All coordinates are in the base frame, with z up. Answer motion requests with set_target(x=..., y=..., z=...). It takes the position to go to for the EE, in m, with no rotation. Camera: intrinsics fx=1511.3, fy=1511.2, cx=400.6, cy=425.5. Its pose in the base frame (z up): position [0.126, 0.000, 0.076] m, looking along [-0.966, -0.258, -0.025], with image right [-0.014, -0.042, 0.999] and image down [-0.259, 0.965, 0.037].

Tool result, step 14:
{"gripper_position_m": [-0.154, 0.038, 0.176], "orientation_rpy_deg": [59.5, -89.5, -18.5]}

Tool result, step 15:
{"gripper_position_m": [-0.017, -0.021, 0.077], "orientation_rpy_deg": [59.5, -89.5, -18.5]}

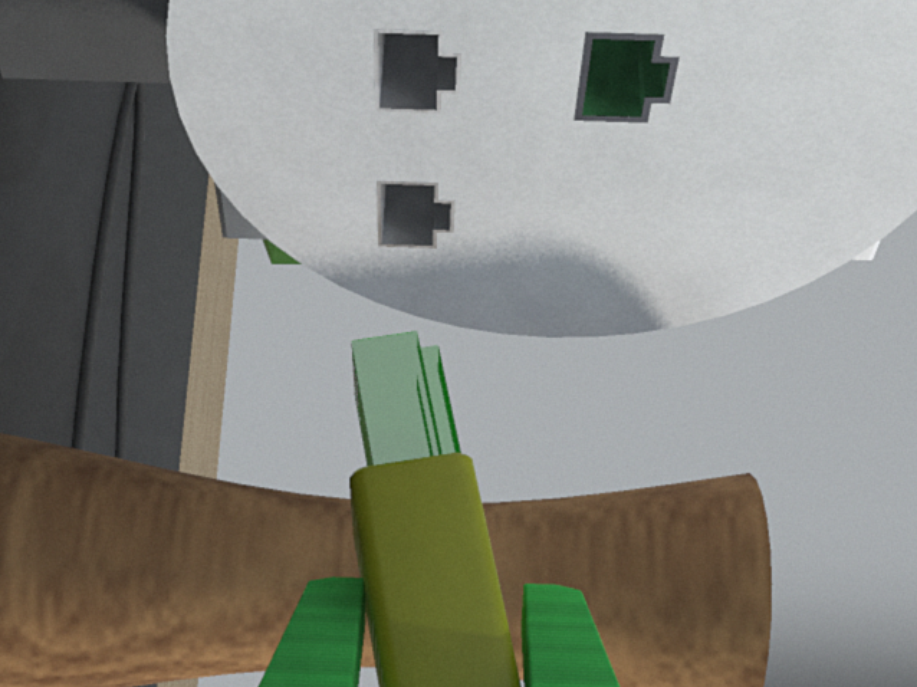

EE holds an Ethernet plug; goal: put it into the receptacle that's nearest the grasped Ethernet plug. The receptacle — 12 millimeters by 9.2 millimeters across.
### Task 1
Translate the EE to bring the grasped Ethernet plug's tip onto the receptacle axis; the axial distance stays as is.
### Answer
set_target(x=-0.017, y=-0.021, z=0.078)
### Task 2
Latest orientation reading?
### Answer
[59.5, -89.5, -18.5]
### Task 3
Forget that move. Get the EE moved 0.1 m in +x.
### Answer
set_target(x=0.083, y=-0.021, z=0.077)
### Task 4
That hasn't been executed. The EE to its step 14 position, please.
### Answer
set_target(x=-0.154, y=0.038, z=0.176)
